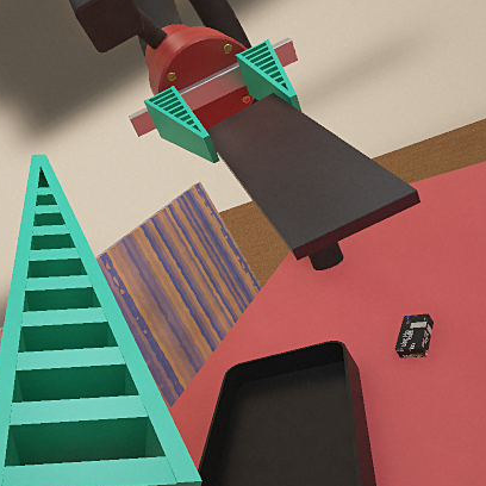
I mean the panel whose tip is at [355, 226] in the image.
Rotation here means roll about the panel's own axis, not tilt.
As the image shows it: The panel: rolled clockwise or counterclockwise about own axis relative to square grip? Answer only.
counterclockwise
